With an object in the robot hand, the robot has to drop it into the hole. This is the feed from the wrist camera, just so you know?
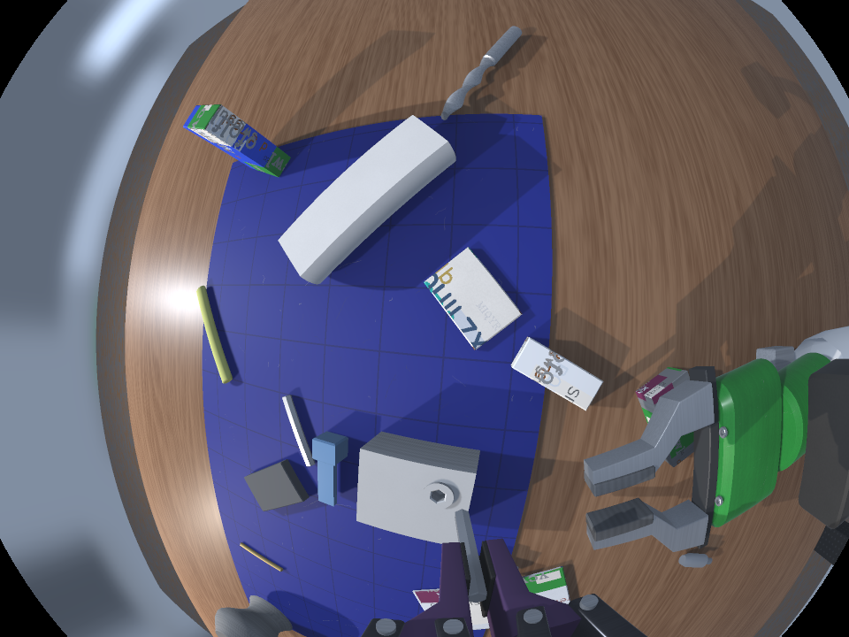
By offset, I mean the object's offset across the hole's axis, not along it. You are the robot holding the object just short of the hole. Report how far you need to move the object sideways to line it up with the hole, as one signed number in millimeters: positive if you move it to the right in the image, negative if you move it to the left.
-12.3 mm
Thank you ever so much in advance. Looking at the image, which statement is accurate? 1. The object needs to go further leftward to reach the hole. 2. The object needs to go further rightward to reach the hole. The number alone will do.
1
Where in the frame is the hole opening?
(437, 496)
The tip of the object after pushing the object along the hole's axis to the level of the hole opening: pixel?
(463, 503)
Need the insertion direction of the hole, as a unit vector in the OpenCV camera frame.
[0.24, 0.05, 0.97]
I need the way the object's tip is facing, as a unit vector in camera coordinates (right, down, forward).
[0.00, 0.00, 1.00]
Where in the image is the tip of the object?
(461, 514)
